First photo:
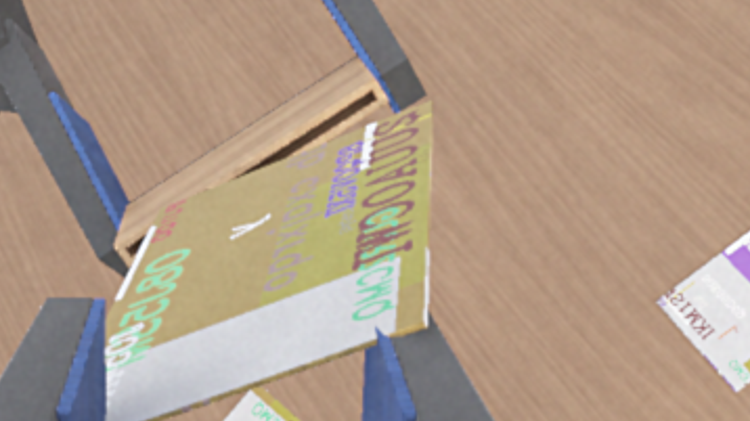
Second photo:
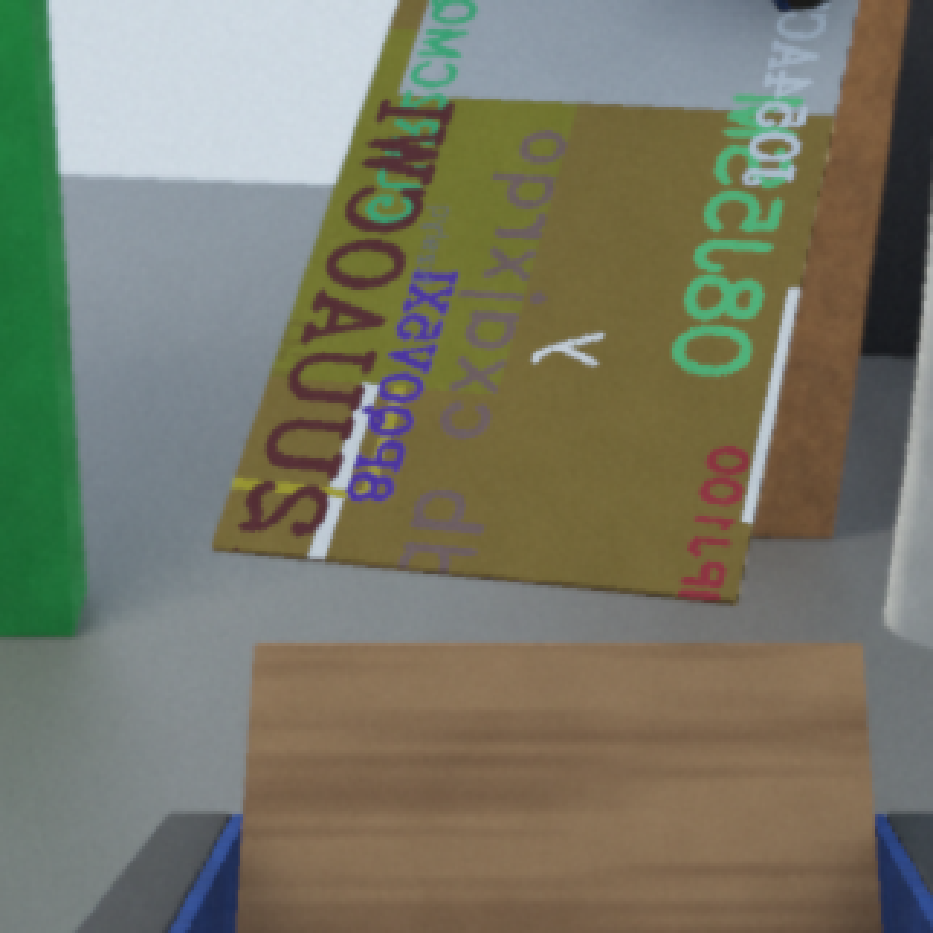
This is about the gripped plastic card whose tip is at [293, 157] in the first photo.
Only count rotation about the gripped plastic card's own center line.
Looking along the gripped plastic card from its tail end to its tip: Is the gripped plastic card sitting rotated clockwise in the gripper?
no

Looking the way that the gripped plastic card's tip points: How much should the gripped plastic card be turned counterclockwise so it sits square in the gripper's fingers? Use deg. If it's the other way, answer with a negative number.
-26

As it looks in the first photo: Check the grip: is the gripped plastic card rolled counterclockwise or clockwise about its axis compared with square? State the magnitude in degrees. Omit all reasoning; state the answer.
26° counterclockwise

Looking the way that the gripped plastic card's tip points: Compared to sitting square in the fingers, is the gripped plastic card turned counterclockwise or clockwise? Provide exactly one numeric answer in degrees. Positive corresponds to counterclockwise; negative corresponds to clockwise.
26

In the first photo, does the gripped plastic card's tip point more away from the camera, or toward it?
away
